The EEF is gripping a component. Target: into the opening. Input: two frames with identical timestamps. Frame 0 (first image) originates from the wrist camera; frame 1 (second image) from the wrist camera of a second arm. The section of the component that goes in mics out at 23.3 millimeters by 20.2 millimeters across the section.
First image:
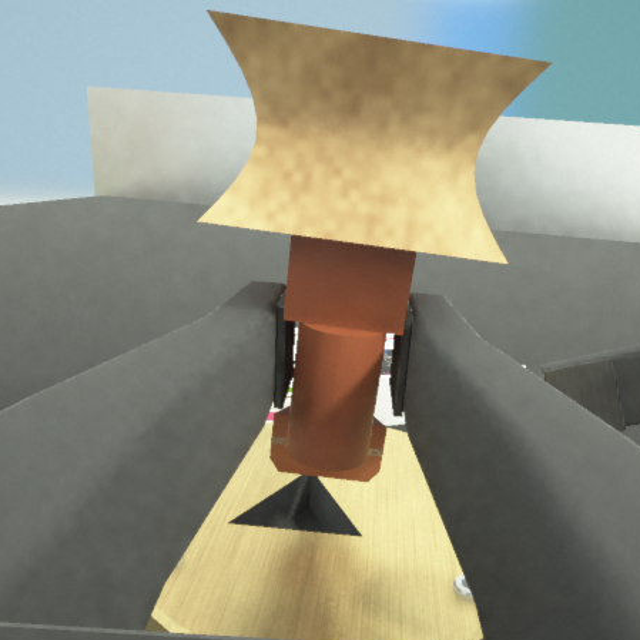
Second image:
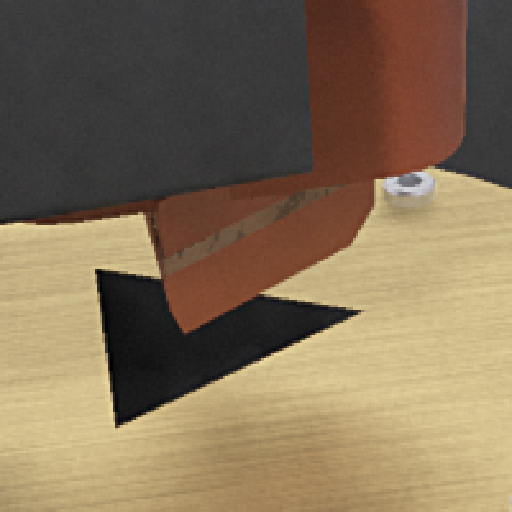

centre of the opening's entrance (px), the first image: (300, 506)
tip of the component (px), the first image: (324, 463)
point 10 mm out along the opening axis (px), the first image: (302, 467)
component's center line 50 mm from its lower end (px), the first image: (354, 239)
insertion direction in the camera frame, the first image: [-0.08, 0.94, 0.32]
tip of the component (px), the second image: (229, 263)
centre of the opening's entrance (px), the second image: (192, 332)
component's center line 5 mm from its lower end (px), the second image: (225, 214)
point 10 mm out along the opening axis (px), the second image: (182, 237)
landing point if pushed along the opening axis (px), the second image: (237, 352)
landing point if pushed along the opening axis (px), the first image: (322, 499)
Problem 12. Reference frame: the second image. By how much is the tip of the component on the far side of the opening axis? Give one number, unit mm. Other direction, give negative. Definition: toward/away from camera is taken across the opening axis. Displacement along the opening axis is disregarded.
-4
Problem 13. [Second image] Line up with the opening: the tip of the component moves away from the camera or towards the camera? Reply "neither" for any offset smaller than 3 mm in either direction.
away
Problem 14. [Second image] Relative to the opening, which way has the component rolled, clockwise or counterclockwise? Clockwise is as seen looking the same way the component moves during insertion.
counterclockwise
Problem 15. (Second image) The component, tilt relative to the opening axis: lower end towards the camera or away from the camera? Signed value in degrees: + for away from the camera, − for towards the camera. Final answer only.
3
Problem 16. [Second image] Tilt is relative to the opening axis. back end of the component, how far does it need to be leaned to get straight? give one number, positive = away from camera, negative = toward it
+3°
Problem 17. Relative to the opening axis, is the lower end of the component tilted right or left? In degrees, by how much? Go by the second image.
0 degrees
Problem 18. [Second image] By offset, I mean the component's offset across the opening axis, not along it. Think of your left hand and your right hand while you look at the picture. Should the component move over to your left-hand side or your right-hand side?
It should move over to the left-hand side.
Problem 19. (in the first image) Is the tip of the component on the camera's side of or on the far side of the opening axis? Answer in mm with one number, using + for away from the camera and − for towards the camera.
3
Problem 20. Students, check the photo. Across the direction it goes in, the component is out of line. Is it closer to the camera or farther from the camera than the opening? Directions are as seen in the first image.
Farther
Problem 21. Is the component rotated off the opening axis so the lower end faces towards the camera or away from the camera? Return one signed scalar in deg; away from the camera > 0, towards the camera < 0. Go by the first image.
0
